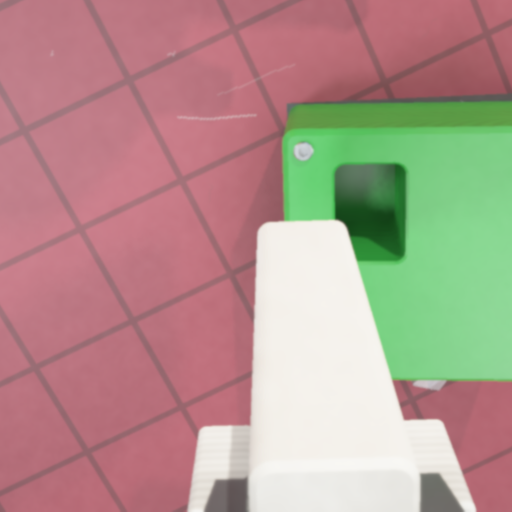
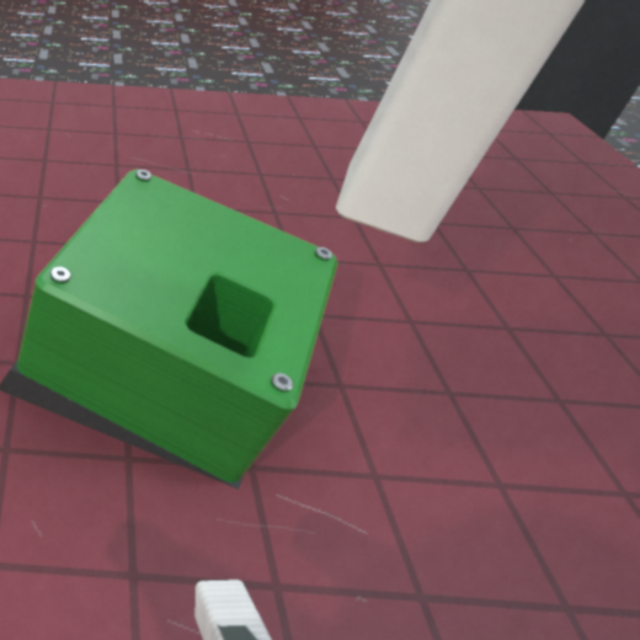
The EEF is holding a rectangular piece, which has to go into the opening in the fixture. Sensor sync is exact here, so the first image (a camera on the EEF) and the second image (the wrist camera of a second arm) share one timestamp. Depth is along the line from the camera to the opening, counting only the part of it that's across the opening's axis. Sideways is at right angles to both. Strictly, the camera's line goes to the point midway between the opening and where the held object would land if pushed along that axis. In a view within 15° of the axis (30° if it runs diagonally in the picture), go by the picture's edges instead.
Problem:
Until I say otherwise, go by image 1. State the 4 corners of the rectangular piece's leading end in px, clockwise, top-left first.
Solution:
(261, 225), (342, 222), (343, 334), (265, 336)

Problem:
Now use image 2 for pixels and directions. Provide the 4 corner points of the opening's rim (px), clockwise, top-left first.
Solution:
(213, 270), (276, 299), (253, 359), (183, 326)

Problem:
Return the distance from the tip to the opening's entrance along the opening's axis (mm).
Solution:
44.5 mm

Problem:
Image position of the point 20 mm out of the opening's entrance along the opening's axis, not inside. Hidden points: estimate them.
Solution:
(263, 254)

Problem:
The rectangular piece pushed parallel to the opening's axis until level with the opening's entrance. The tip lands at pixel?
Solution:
(290, 341)

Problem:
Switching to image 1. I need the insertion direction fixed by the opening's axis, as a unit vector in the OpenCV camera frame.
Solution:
[0.07, -0.21, 0.97]

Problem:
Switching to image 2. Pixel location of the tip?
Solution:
(385, 201)

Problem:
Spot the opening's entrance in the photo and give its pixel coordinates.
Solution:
(232, 312)

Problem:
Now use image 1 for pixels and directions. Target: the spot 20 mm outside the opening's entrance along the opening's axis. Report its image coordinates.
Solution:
(375, 241)

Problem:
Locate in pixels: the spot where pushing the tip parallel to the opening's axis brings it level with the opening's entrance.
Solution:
(307, 211)

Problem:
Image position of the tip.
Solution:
(303, 280)

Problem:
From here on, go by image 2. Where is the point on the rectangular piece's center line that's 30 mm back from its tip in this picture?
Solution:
(466, 58)

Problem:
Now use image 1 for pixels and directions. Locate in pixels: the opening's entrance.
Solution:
(370, 214)

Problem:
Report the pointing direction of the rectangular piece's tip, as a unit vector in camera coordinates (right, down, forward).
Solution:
[-0.01, -0.21, 0.98]

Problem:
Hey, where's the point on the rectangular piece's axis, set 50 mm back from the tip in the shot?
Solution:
(319, 424)

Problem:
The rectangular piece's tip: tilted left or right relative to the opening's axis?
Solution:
left

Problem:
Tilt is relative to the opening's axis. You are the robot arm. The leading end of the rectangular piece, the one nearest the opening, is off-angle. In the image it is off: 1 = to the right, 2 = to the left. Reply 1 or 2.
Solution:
2
